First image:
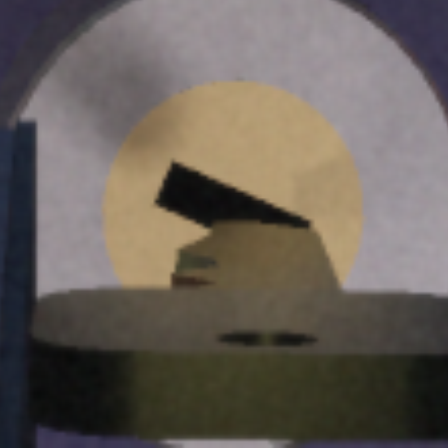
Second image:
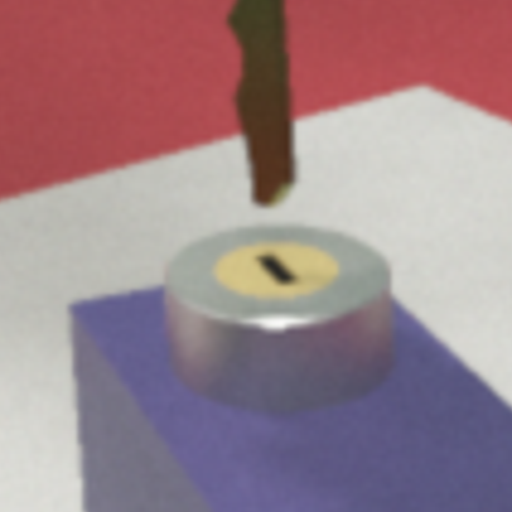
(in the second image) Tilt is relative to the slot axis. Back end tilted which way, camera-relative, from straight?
Away from the camera.
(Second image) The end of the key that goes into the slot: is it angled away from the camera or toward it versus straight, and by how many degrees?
Toward the camera, 7.3°
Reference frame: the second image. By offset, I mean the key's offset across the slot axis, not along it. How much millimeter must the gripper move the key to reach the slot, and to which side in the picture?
0.6 mm to the right
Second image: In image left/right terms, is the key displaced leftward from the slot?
Yes
